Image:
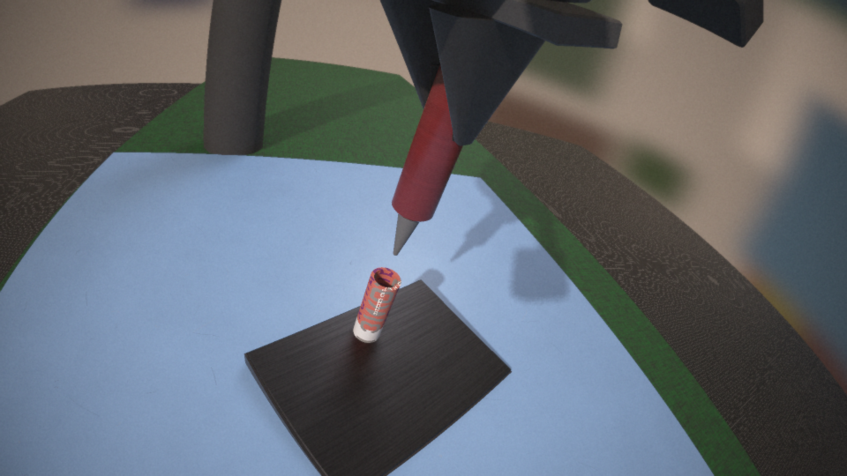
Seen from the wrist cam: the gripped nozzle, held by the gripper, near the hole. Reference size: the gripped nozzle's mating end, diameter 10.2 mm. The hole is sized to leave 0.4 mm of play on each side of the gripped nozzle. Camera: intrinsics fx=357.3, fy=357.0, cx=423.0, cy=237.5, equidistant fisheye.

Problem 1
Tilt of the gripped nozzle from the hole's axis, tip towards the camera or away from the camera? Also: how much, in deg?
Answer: 0 degrees

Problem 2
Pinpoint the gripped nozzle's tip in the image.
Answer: [395, 254]

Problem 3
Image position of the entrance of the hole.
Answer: [386, 278]

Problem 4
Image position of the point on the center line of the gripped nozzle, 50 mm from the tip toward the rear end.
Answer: [436, 147]

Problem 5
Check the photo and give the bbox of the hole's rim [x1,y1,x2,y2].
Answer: [374, 269, 397, 287]

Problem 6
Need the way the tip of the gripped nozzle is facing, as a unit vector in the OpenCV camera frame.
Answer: [-0.32, 0.75, 0.57]

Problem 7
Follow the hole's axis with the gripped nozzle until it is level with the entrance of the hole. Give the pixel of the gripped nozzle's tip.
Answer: [386, 278]

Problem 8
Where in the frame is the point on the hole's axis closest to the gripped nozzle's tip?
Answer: [395, 254]

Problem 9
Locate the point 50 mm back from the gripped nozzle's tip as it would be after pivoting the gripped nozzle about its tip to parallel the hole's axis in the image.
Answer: [436, 147]

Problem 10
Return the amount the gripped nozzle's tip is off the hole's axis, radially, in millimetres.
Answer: 0.2 mm
